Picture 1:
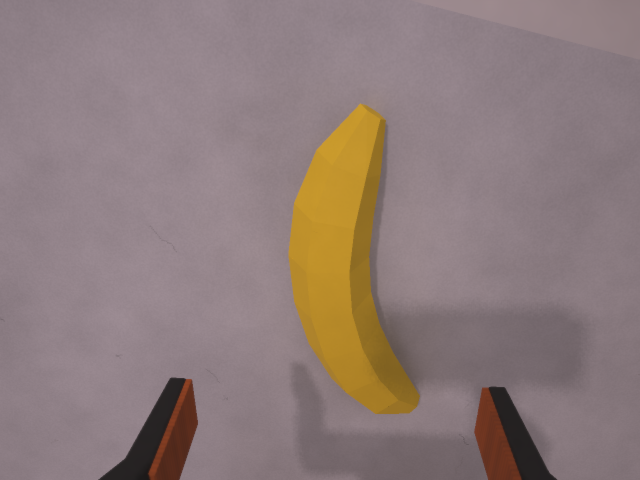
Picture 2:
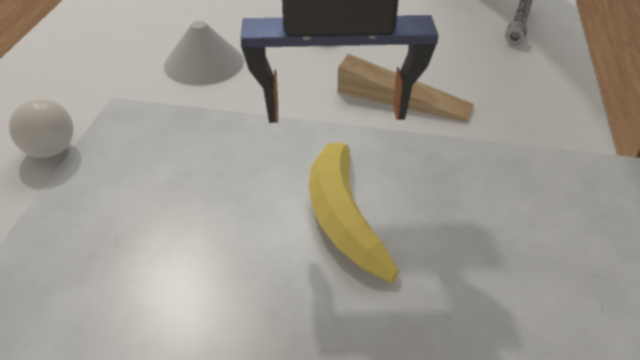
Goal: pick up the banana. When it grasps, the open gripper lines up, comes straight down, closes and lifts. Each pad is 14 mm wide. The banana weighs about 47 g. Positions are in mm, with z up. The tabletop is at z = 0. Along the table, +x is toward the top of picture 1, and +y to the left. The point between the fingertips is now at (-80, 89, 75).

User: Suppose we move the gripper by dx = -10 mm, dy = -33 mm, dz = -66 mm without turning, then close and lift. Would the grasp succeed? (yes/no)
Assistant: no

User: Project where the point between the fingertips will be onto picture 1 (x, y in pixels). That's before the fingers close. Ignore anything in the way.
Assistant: (428, 296)

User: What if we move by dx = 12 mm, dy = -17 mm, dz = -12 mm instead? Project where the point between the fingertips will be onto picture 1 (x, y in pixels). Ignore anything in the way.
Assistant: (404, 335)

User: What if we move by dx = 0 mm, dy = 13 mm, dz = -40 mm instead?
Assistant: (294, 311)

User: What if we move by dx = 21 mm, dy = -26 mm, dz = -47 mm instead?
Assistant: (425, 244)

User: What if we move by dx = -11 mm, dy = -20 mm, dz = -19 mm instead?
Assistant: (406, 387)
